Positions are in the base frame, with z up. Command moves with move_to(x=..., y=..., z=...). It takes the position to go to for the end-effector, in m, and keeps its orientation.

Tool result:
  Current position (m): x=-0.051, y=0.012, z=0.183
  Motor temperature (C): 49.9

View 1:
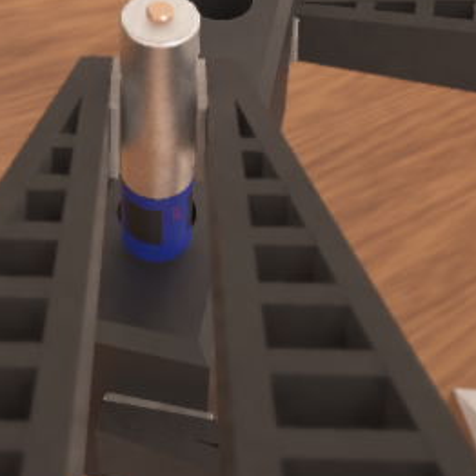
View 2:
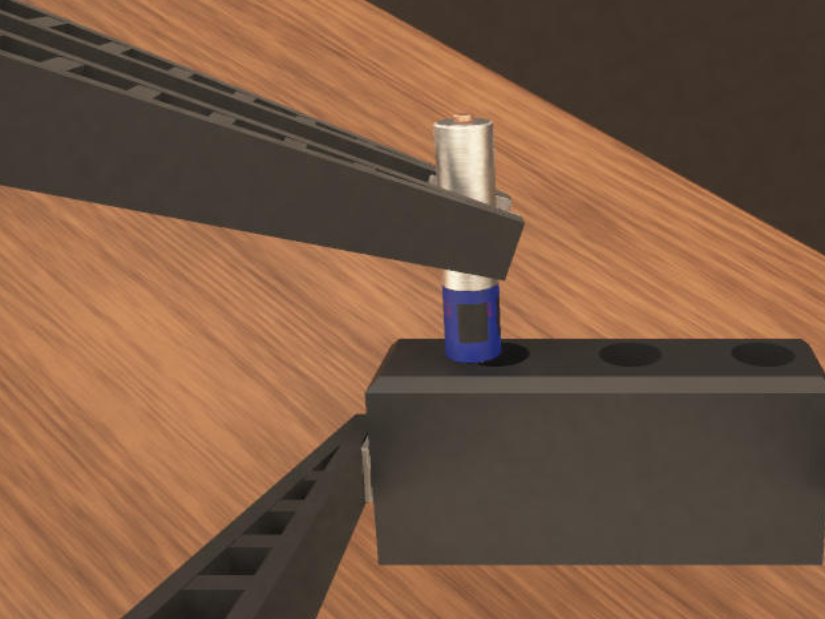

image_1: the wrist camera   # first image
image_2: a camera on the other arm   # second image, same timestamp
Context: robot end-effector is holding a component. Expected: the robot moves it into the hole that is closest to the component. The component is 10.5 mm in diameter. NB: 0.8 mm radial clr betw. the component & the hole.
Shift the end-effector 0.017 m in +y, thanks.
move_to(x=-0.051, y=0.029, z=0.183)
